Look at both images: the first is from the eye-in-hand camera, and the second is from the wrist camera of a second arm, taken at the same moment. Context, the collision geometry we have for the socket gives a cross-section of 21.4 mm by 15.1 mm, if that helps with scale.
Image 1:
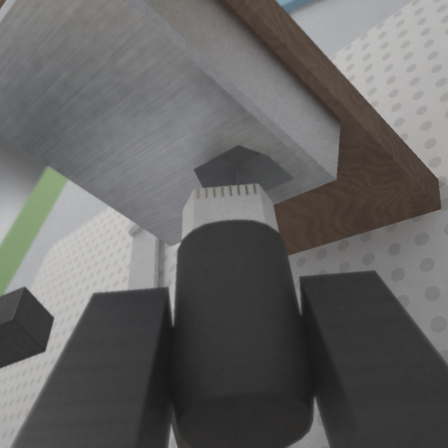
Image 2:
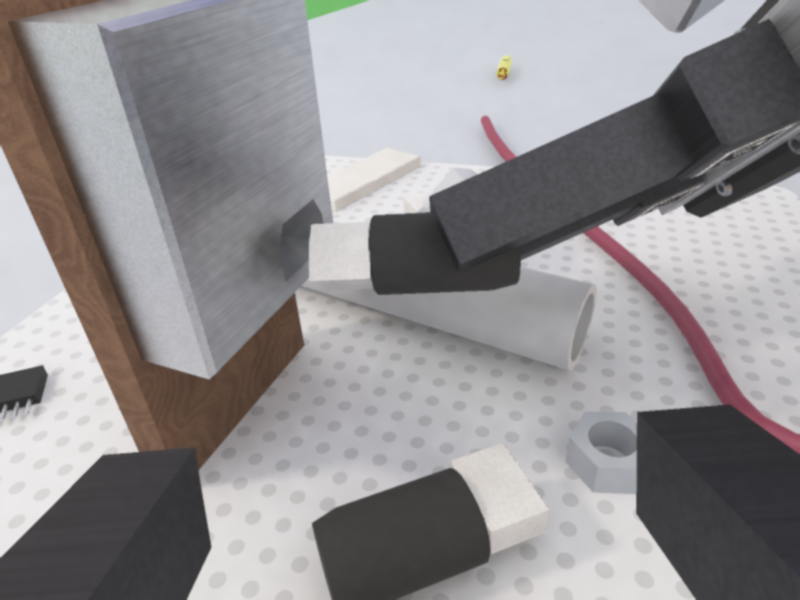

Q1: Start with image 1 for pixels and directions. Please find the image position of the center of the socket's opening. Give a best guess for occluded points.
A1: (237, 176)
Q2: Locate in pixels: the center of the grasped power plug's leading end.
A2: (228, 210)
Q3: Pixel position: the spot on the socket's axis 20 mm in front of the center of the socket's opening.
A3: (219, 250)
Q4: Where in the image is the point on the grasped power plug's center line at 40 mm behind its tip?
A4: (240, 365)
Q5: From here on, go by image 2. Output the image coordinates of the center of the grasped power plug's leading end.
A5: (317, 258)
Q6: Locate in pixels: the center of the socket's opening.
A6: (302, 237)
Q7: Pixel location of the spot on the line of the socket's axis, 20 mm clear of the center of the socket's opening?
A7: (371, 249)
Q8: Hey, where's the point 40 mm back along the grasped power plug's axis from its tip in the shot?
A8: (475, 251)
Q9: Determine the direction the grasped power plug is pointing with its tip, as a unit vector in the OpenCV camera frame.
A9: [-1.00, 0.04, 0.07]
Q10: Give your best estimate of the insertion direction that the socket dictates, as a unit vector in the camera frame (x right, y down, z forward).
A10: [-0.92, -0.18, 0.35]
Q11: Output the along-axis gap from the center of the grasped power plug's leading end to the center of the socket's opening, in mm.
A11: 6 mm
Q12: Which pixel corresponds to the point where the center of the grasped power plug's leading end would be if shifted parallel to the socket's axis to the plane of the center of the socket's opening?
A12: (295, 254)
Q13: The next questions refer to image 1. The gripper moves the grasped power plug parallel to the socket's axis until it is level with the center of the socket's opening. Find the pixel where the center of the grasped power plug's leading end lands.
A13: (233, 188)
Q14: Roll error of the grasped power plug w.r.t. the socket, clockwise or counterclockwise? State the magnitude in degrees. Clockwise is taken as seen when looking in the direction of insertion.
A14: clockwise, 40°
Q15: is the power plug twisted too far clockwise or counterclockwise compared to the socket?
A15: clockwise
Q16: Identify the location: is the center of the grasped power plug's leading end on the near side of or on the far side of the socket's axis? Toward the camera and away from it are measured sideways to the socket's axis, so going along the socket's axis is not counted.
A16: far side
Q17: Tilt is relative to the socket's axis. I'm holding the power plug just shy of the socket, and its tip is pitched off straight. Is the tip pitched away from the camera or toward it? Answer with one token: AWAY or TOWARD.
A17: AWAY
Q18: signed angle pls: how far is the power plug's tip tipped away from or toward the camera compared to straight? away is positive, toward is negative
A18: +18°
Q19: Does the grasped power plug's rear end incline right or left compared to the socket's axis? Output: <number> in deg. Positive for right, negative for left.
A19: 12
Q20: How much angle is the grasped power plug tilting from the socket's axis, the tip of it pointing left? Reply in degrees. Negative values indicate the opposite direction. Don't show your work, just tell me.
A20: 12
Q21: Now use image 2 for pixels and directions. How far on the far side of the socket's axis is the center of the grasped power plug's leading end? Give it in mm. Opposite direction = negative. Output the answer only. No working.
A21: -2
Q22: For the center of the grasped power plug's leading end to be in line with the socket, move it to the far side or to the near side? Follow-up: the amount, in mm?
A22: far side, 2 mm
